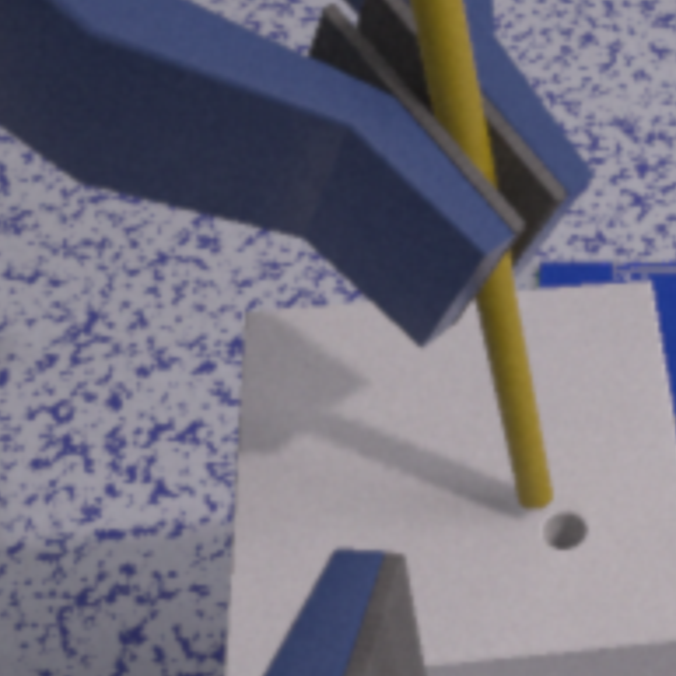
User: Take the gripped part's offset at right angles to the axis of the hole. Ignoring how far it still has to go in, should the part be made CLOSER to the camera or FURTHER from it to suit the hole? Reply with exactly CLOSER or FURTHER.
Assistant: CLOSER

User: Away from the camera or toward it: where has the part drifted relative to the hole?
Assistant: Away from it

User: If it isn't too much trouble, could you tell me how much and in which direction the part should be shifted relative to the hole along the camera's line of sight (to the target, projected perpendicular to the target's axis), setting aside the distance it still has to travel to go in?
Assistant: 4 mm toward the camera

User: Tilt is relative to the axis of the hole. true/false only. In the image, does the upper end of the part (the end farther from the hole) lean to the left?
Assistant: true

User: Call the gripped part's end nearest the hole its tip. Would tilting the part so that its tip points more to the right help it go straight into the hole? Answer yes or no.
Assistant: no

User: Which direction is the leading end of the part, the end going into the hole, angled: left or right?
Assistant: right

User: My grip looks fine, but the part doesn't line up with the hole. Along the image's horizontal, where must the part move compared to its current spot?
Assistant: To the right of it.

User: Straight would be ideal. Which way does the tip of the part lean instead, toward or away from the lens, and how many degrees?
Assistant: Toward the lens, 9°

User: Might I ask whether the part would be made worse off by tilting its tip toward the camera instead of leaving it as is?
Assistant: Yes

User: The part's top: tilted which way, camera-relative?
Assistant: Away from the camera.
